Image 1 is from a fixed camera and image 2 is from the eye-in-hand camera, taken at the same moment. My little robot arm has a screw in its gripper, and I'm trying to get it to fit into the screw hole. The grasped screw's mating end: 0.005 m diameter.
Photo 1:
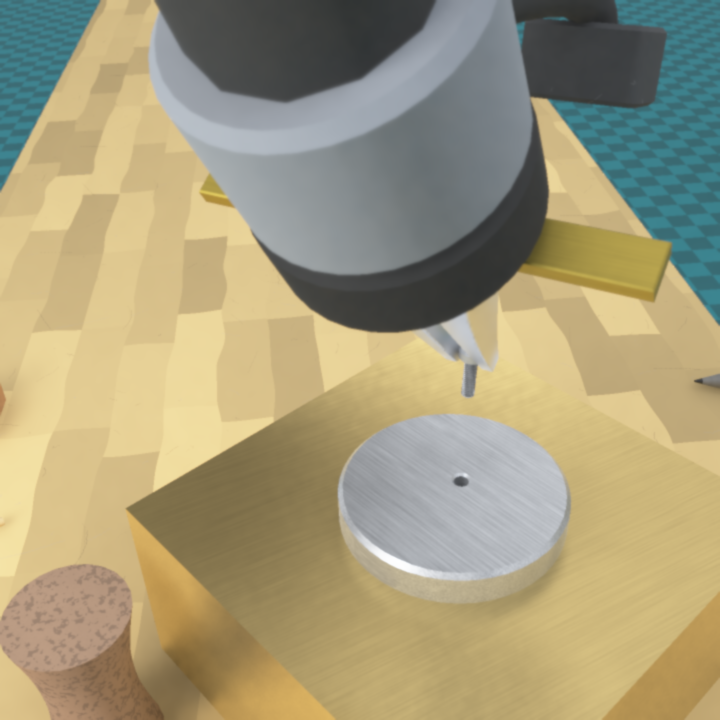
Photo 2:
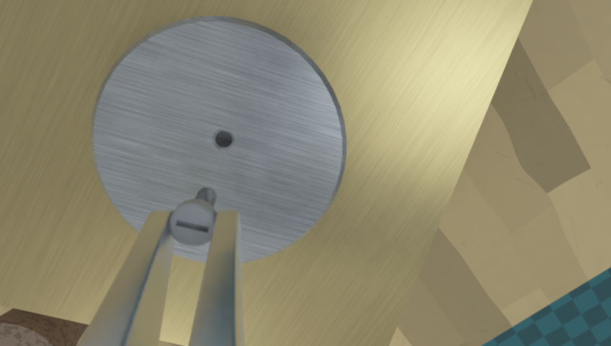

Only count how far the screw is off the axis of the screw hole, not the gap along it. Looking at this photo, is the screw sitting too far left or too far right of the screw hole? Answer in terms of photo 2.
It's sitting too far right.

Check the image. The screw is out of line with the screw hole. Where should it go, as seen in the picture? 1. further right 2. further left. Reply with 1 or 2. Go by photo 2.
2

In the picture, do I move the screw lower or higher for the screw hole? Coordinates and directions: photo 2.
Move it higher in the picture.

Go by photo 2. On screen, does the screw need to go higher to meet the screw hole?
Yes

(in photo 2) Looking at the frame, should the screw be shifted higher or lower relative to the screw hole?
Higher

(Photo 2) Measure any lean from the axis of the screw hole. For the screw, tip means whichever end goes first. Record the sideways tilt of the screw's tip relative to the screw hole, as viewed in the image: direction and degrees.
Left, 2.0°
